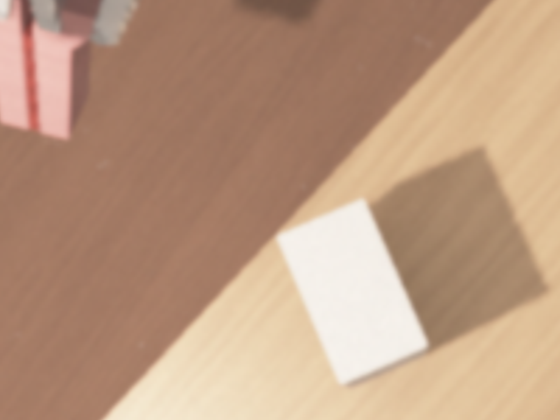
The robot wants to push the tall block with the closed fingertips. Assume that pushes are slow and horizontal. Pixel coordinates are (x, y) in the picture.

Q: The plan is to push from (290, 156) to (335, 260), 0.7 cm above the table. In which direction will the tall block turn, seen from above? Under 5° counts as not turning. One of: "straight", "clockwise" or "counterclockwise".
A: straight
